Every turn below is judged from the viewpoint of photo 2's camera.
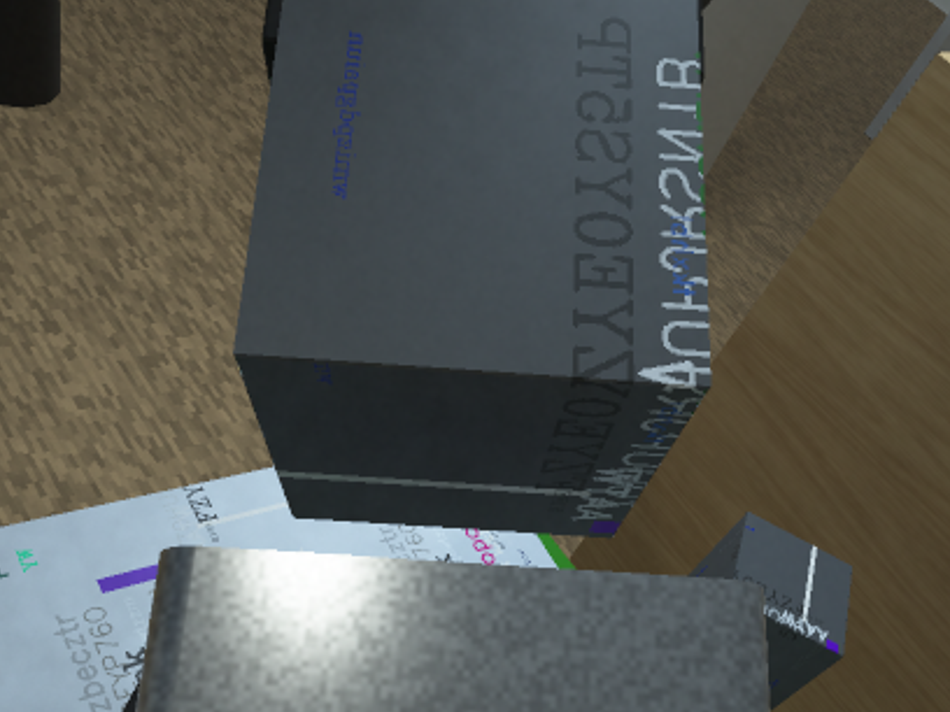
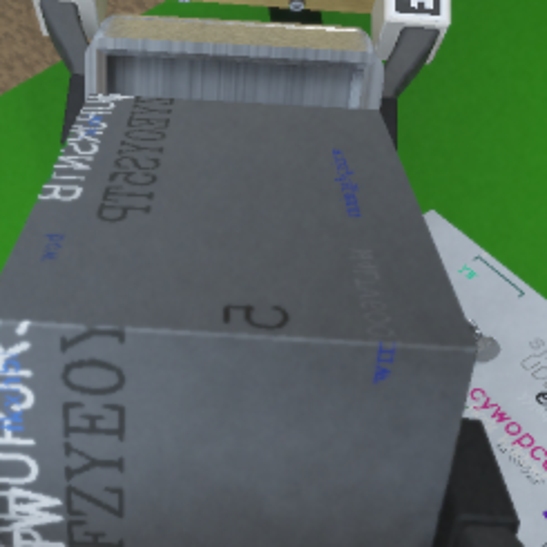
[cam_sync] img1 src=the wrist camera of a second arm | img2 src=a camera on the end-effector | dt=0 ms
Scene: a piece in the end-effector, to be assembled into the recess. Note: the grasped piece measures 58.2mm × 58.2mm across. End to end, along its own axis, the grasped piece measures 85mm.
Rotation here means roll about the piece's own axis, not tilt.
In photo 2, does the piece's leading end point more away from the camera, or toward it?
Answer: away

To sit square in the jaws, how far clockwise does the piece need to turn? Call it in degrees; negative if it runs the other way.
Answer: 0

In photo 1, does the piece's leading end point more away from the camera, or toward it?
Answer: toward
